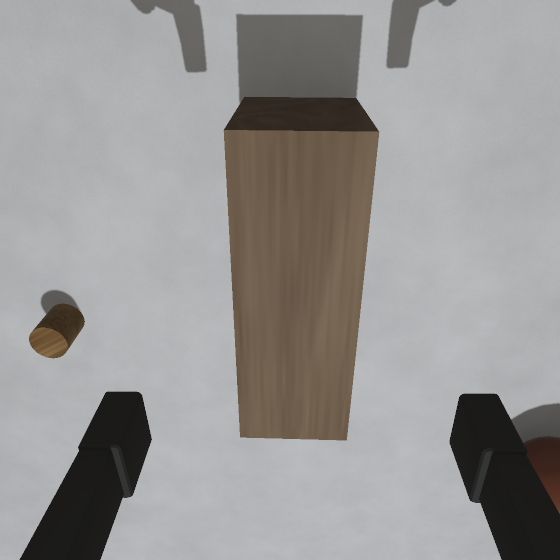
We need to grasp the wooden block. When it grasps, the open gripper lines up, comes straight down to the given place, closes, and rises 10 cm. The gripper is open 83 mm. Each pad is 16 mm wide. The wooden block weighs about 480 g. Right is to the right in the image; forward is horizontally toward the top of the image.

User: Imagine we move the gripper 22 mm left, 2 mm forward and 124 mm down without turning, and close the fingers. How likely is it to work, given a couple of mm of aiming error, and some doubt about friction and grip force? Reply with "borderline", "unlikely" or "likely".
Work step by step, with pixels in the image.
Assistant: Open fingertips: (171, 229) and (337, 228)
Their height above the table: 48 mm
Way in: a finger hits the wooden block at (344, 275).
Answer: unlikely
